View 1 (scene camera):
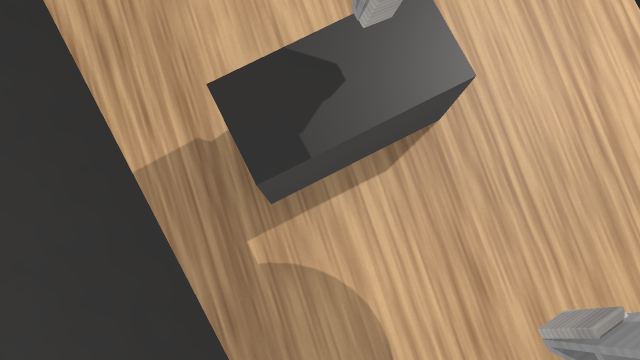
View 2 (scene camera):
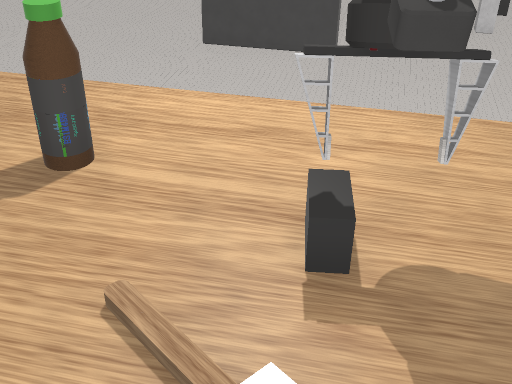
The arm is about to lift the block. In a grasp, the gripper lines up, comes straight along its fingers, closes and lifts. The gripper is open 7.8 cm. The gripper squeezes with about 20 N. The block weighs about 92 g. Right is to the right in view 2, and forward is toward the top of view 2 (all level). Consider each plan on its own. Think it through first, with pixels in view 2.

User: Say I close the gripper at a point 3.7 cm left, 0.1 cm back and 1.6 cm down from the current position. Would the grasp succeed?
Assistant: Open fingertips: (277, 177) and (384, 181)
Their height above the table: 5.4 cm
Way in: clear.
Between the pads: nothing. They close 0.6 cm short of it.
Answer: No.

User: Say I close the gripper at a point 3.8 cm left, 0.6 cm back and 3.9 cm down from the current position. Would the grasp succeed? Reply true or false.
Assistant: Open fingertips: (276, 207) and (381, 212)
Their height above the table: 3.1 cm
Way in: clear.
The fingers overlap it by 1.8 cm from their tips.
Width at the pads: 3.1 cm
Once gripped, the pads press on it head-on.
Weight: about 92 g
Center of mass: (328, 219)
The pads can hold that.
Answer: true

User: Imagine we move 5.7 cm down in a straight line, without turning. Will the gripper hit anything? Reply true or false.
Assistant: Path of the gripper's tip: (384, 160) to (374, 225)
Height above the table: 7.0 cm to 1.3 cm
After 2.2 cm, a finger hits the block at (321, 182).
Answer: true
